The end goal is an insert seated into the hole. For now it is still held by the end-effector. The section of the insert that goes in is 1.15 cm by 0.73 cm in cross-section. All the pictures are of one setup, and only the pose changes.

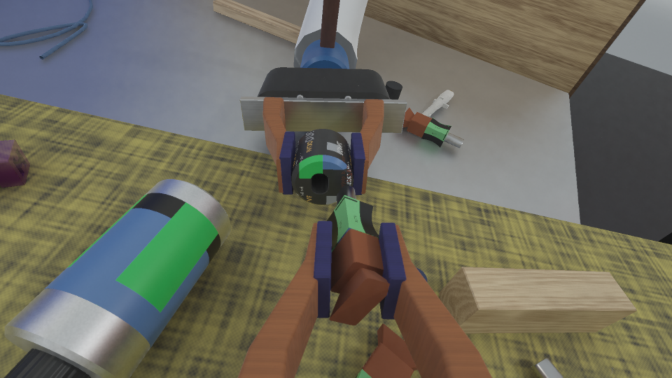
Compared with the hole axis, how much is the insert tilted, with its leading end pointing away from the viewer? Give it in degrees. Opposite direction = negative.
-1
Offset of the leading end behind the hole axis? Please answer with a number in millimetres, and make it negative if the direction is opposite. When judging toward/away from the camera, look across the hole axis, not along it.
1.8
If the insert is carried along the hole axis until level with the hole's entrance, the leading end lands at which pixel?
(344, 186)
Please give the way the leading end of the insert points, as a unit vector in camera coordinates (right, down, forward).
[-0.07, -0.62, 0.78]

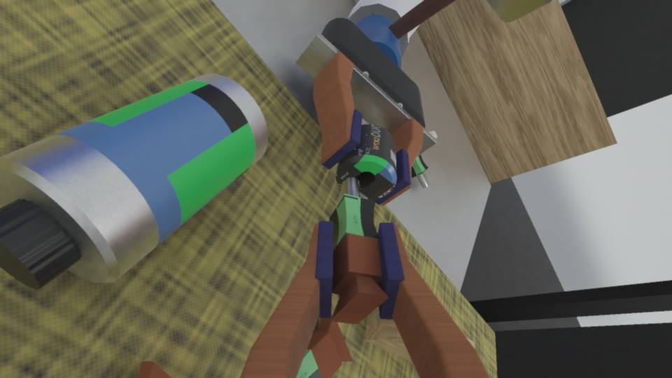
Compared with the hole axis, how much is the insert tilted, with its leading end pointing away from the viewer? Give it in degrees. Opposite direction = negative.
-4
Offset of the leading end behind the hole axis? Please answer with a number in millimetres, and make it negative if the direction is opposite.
-5.3
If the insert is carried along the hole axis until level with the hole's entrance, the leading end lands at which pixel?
(351, 171)
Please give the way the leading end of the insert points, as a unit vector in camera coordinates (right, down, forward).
[-0.02, -0.75, 0.67]

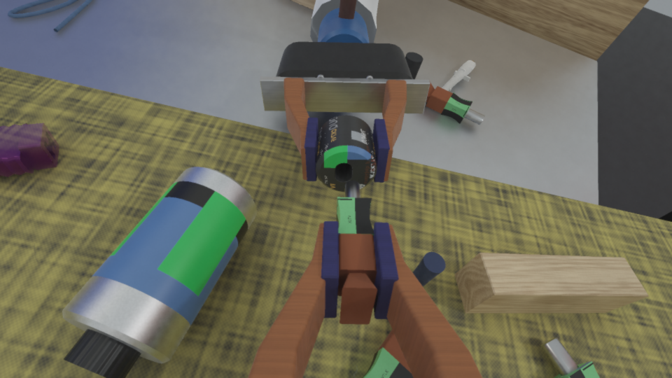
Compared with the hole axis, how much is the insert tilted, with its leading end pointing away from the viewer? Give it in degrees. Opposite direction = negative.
0
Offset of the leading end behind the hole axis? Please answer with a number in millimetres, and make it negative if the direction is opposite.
0.3
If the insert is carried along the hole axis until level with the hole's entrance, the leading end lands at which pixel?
(351, 173)
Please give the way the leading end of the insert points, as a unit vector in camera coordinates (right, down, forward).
[0.01, -0.70, 0.72]

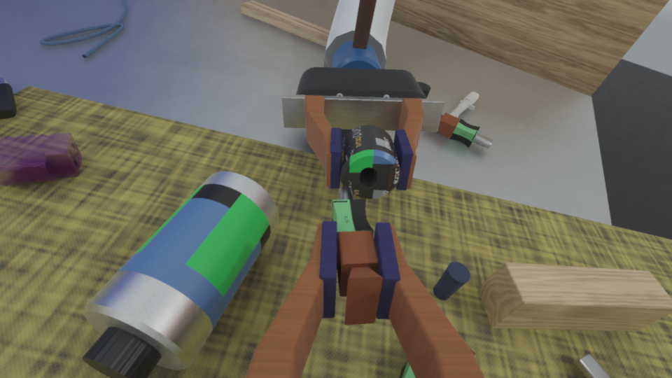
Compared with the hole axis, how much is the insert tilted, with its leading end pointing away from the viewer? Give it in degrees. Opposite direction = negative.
-1
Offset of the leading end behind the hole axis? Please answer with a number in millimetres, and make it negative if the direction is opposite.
0.8
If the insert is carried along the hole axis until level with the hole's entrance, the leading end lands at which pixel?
(344, 181)
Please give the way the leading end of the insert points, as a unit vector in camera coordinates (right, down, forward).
[-0.08, -0.60, 0.79]

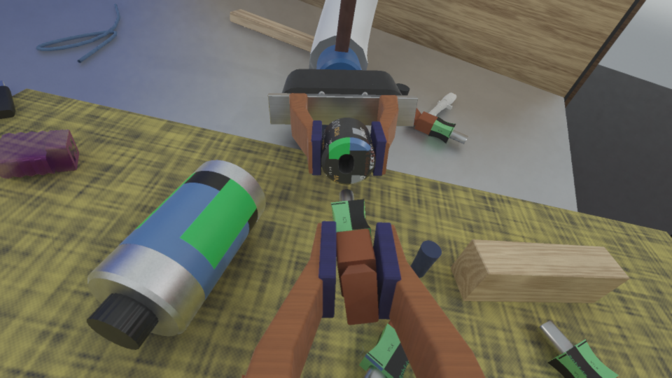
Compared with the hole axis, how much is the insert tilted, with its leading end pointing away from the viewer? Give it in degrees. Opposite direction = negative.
1
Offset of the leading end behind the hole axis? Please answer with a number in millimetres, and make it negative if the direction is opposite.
1.2
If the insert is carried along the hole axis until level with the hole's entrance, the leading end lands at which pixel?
(343, 166)
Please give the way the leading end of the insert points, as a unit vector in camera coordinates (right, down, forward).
[-0.06, -0.56, 0.83]

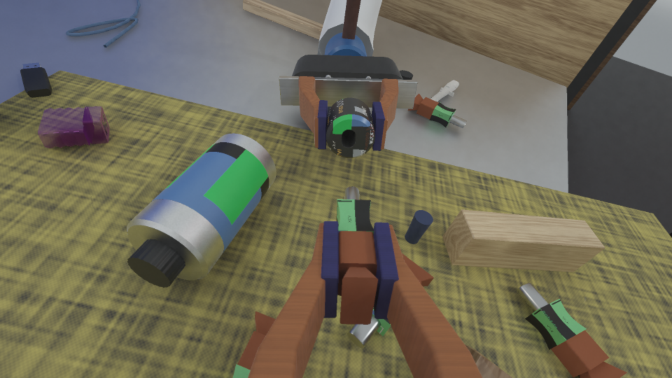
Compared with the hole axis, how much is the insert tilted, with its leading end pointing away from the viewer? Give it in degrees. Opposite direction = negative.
0
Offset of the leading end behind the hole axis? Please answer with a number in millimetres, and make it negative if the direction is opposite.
0.0
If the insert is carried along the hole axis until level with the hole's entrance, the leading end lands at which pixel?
(348, 138)
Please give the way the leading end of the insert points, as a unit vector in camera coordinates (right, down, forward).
[0.00, -0.60, 0.80]

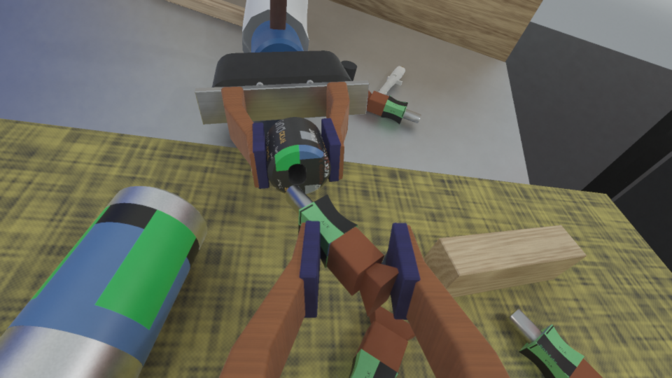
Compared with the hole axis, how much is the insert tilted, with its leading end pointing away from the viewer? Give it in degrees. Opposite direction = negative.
-12
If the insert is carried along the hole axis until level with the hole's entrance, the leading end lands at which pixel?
(289, 175)
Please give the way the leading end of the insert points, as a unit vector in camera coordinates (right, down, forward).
[-0.63, -0.62, 0.47]

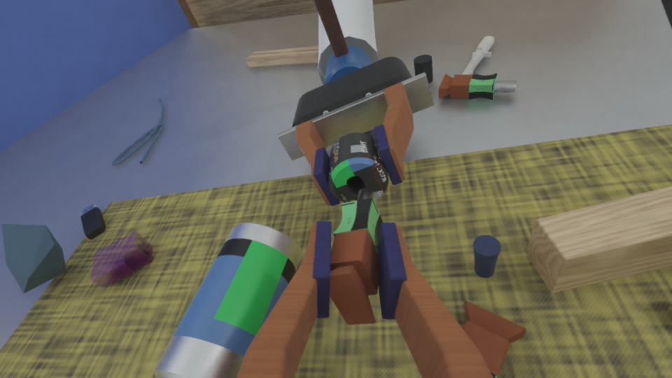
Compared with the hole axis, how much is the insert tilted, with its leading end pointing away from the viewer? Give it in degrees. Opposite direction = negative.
1
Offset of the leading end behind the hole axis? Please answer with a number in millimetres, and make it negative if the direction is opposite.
-1.6
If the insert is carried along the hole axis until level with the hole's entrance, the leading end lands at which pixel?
(366, 182)
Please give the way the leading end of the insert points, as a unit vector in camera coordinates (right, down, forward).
[0.19, -0.58, 0.79]
